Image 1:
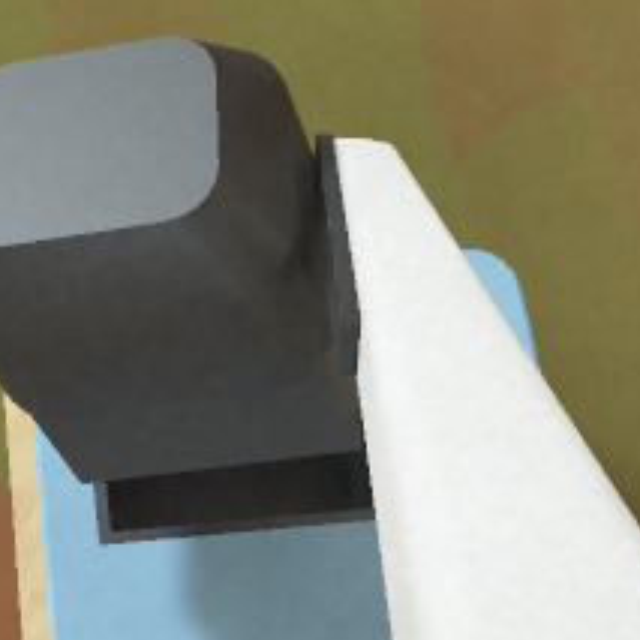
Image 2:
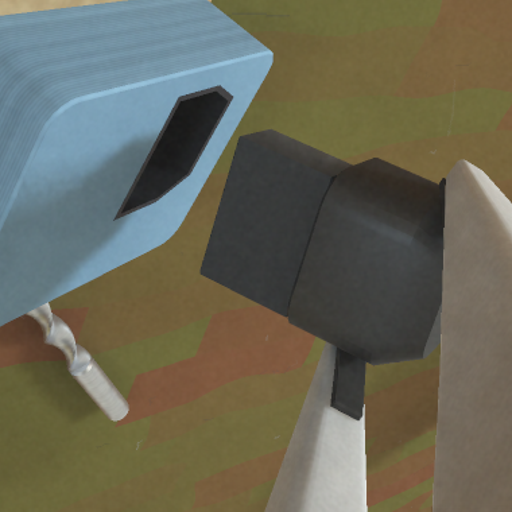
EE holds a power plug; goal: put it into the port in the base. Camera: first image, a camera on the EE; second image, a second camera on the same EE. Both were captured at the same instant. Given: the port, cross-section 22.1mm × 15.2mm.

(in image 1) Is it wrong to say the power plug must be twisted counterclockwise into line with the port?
No

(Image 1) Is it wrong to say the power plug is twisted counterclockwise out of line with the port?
Yes

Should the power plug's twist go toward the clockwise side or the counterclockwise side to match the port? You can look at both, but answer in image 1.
counterclockwise

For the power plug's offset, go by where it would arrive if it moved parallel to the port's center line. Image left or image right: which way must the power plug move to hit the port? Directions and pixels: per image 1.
Image right

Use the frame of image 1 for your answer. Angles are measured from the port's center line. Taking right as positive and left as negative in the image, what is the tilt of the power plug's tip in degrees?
15.8°

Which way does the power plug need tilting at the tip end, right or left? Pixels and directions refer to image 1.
Left

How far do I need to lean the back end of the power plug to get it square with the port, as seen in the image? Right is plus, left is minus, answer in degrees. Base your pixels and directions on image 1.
15.8°

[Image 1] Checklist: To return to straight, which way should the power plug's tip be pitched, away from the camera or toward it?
The tip should be pitched 3.0° toward the camera.

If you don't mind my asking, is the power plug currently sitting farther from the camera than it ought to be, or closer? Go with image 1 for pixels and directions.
closer

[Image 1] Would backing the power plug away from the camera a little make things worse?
No
